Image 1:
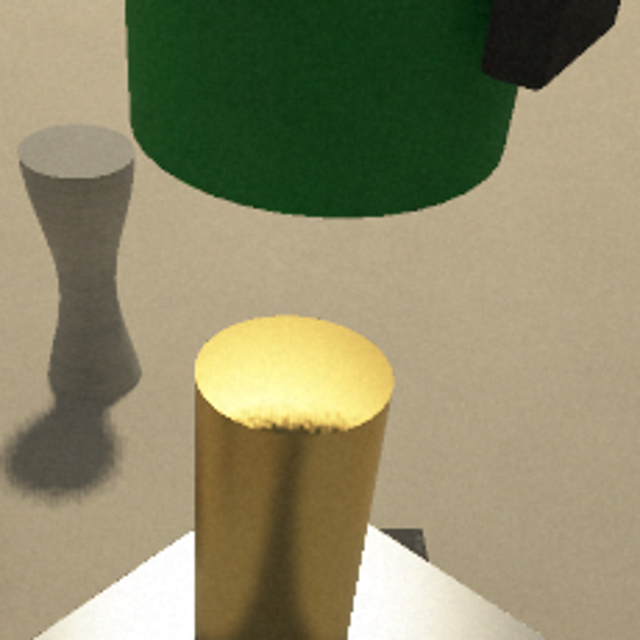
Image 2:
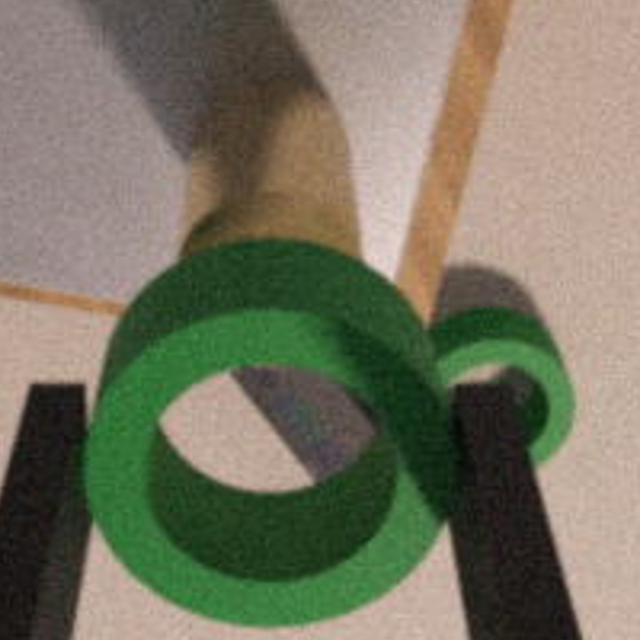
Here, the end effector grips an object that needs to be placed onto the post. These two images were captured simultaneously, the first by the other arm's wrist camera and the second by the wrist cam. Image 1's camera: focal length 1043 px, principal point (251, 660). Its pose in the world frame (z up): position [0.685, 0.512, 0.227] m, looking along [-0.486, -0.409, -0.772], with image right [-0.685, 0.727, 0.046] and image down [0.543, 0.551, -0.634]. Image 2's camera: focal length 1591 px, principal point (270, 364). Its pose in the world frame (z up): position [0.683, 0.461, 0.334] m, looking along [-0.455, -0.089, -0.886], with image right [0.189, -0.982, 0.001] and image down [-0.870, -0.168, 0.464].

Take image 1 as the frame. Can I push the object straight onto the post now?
Yes. It's lined up and straight, so guide it straight on.
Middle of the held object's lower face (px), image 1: (317, 125)
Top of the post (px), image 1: (294, 372)
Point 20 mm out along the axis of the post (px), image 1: (308, 213)
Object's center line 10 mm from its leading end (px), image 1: (327, 14)
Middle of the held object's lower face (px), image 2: (270, 392)
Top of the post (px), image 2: (270, 281)
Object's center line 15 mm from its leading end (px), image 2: (270, 463)
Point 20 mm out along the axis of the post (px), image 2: (270, 354)
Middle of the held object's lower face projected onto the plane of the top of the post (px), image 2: (270, 282)
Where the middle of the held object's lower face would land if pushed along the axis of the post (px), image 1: (294, 372)
